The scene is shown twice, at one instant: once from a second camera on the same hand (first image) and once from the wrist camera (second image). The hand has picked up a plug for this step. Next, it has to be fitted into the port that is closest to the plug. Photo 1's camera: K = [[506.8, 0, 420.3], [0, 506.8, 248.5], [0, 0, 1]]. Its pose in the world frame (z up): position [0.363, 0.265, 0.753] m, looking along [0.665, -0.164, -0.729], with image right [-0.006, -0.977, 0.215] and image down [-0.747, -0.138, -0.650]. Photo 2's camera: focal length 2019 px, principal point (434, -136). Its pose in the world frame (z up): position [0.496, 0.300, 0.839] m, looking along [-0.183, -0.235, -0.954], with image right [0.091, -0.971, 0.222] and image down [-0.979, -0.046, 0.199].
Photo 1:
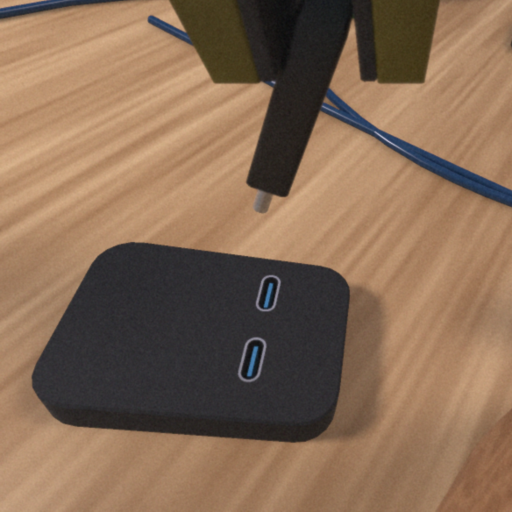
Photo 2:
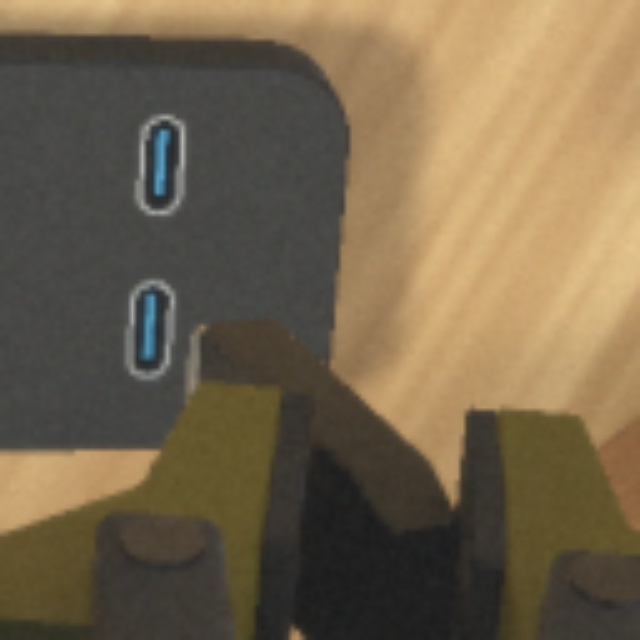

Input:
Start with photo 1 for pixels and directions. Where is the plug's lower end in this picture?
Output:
(263, 197)
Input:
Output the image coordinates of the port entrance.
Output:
(268, 293)
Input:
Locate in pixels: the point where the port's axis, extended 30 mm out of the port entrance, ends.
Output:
(267, 195)
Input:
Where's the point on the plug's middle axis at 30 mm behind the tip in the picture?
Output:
(318, 34)
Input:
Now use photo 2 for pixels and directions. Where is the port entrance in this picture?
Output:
(161, 165)
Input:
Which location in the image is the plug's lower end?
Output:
(201, 374)
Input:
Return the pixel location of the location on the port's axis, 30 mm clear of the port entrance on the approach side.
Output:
(196, 293)
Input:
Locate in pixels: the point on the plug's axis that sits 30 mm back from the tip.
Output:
(357, 541)
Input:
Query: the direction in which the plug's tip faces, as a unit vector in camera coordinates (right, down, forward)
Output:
[-0.44, -0.14, 0.88]
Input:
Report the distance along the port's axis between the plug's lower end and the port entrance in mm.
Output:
34 mm
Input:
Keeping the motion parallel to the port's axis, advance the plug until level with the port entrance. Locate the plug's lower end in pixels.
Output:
(161, 216)
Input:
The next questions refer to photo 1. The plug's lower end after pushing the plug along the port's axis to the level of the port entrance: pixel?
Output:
(265, 311)
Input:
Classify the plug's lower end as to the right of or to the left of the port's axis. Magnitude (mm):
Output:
Left, 1 mm
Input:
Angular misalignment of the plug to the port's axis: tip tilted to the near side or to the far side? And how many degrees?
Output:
Near side, 0.8°
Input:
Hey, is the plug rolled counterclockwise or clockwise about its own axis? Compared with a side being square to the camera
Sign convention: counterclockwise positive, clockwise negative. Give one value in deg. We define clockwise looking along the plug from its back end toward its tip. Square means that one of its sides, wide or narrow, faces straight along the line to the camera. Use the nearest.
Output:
1.0
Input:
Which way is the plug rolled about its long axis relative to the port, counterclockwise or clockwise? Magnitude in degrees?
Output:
0.0°
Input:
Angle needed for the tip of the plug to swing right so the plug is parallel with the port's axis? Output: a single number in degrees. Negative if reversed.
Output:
13.7
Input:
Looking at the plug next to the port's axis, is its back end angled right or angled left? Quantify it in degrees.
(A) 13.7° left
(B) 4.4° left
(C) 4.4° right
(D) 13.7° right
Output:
D
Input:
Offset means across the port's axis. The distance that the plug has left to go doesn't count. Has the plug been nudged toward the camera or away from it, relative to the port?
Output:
Toward it
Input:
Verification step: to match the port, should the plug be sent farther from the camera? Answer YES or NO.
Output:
YES
